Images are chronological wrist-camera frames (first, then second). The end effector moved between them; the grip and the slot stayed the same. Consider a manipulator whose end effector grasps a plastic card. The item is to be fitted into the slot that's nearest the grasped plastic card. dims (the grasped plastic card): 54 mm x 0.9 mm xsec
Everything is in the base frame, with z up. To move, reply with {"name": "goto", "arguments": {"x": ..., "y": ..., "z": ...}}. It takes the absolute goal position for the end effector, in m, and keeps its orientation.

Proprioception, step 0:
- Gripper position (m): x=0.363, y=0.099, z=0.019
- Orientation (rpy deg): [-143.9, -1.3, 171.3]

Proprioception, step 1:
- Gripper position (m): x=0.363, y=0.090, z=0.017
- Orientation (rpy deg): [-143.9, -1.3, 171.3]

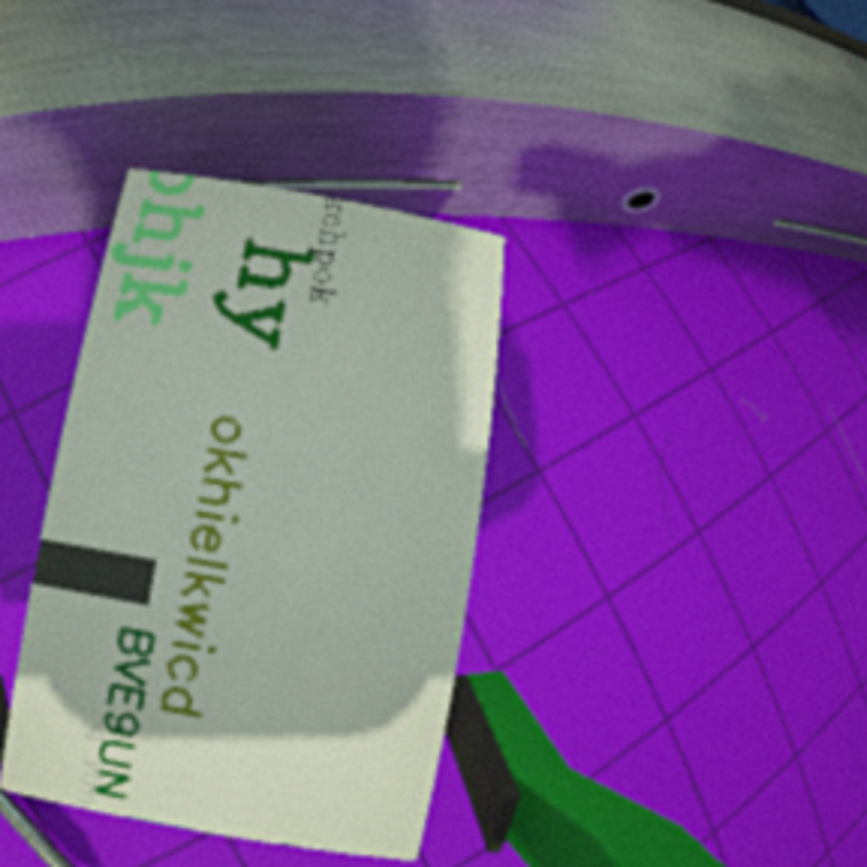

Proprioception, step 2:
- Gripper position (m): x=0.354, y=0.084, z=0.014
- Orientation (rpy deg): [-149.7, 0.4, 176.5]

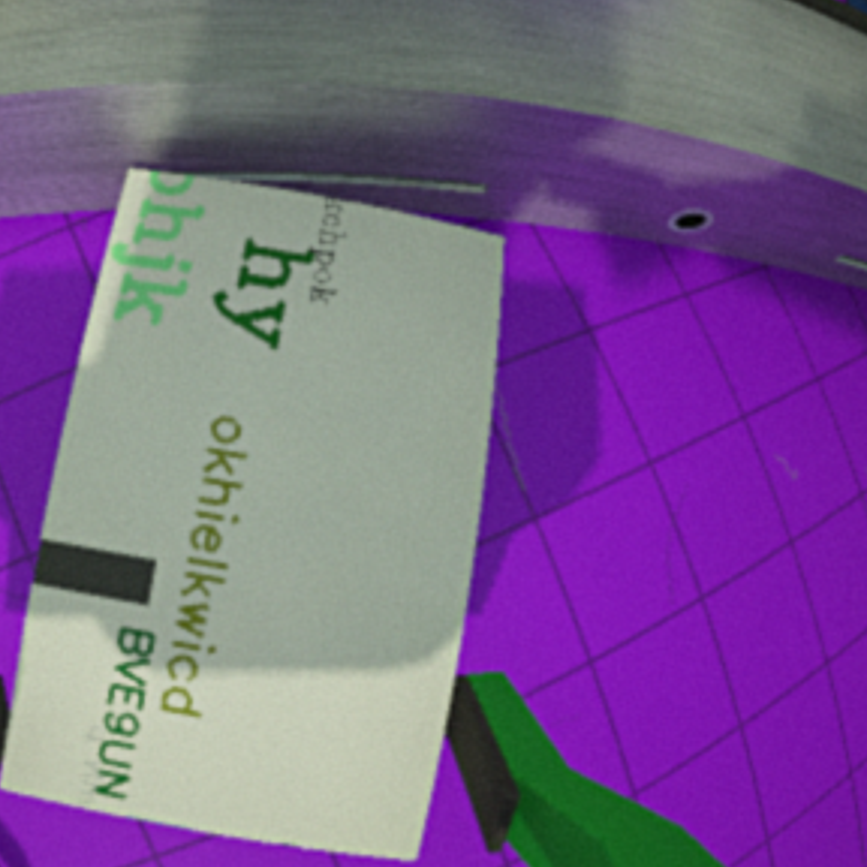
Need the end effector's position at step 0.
x=0.363, y=0.099, z=0.019

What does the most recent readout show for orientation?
[-149.7, 0.4, 176.5]

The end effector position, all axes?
x=0.354, y=0.084, z=0.014
